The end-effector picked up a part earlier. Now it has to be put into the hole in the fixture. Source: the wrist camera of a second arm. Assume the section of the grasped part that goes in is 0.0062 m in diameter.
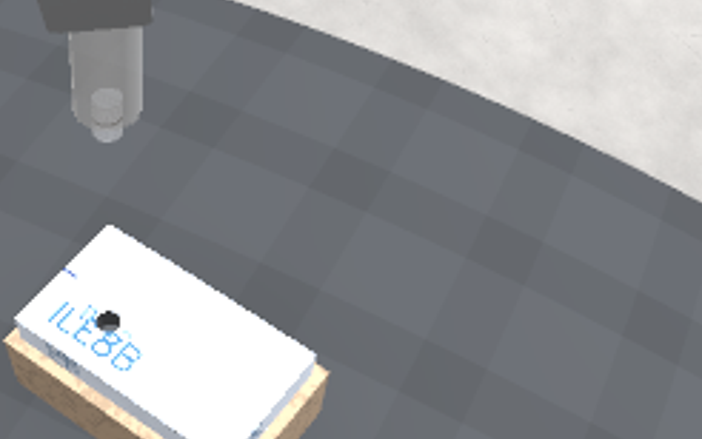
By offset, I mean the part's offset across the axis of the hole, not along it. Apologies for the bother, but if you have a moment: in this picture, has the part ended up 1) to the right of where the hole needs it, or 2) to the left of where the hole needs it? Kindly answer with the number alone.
1

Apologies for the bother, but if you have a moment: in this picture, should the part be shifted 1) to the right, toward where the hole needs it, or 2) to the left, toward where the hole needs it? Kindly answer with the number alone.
2

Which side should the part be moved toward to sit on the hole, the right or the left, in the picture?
left

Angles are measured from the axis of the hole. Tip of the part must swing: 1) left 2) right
2

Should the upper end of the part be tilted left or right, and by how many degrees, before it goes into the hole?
Left, 4 degrees

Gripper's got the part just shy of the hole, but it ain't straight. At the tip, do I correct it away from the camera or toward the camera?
Away

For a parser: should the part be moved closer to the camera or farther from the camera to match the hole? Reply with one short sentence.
It should be moved closer to the camera.

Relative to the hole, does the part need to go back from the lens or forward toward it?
Forward toward the lens, 6 mm.

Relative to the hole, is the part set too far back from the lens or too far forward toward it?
Too far back from the lens, 6 mm.
